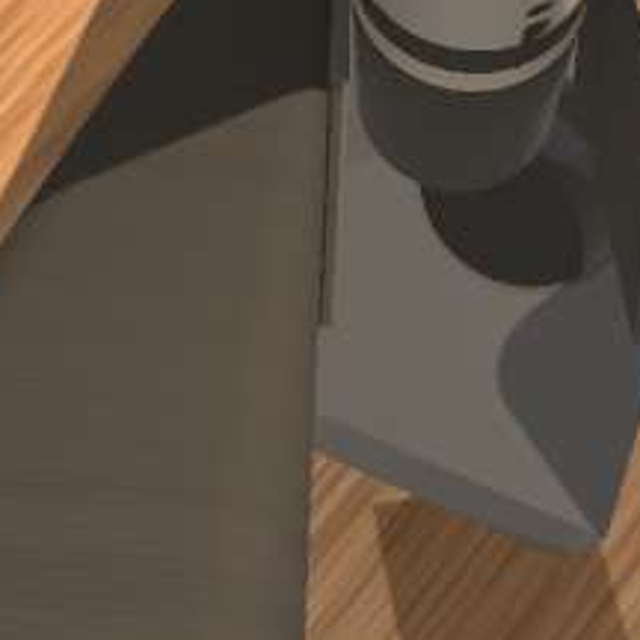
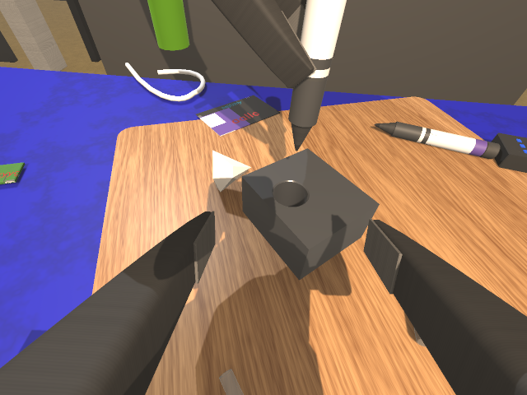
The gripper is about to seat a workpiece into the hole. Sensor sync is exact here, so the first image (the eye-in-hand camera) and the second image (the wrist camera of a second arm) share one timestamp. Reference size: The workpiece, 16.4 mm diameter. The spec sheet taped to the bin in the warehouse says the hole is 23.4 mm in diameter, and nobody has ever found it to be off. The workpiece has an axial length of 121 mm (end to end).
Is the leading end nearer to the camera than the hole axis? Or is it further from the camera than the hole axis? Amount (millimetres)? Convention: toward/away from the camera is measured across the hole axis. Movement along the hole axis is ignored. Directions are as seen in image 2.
Further, 12.2 mm
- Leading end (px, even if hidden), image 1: (447, 162)
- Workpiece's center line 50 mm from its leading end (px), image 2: (313, 65)

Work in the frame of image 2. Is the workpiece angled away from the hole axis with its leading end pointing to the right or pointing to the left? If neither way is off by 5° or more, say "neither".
neither
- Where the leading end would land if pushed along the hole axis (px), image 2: (291, 180)
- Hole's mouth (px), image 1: (526, 176)

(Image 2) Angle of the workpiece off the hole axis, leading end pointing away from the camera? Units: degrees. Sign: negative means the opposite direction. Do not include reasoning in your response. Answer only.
-2

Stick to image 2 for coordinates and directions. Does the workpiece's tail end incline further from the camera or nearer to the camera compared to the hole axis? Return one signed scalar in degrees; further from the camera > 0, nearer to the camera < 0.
+2
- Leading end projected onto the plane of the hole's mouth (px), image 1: (427, 224)
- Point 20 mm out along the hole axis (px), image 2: (294, 170)
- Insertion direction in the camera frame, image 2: [-0.04, 0.68, 0.73]
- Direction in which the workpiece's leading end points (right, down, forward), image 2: [-0.08, 0.70, 0.71]
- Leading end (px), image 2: (296, 150)
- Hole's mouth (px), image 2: (290, 193)

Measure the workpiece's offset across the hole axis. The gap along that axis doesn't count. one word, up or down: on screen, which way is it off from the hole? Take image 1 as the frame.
down

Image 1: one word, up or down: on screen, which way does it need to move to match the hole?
up
